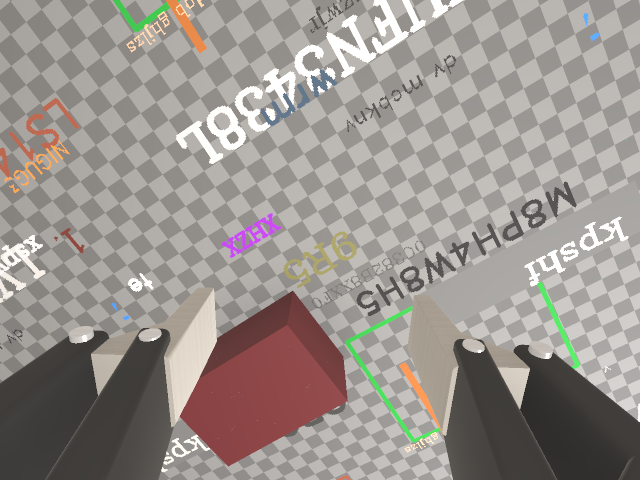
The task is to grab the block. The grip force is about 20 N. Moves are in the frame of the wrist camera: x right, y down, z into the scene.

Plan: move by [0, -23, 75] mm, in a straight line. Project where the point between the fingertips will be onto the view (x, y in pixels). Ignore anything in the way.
[316, 242]

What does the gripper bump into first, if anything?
Nothing

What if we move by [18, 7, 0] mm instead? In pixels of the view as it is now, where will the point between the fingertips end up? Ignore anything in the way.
[369, 342]

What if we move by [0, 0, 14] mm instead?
[314, 310]
